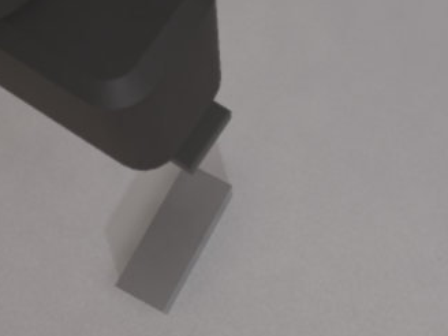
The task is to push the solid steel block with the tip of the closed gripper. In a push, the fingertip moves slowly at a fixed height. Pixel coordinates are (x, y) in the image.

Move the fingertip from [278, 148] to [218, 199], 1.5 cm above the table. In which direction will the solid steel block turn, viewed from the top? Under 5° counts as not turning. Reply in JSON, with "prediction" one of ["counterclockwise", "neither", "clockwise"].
{"prediction": "neither"}
